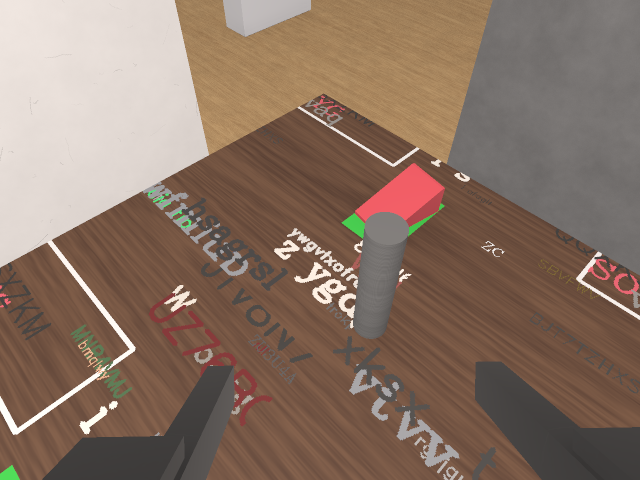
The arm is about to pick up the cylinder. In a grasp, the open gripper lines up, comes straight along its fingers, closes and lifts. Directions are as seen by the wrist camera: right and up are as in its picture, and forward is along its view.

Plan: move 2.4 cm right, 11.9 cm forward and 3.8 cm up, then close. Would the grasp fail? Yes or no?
No

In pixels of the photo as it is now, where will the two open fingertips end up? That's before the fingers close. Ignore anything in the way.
(323, 239) and (444, 238)

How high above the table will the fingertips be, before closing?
8.1 cm
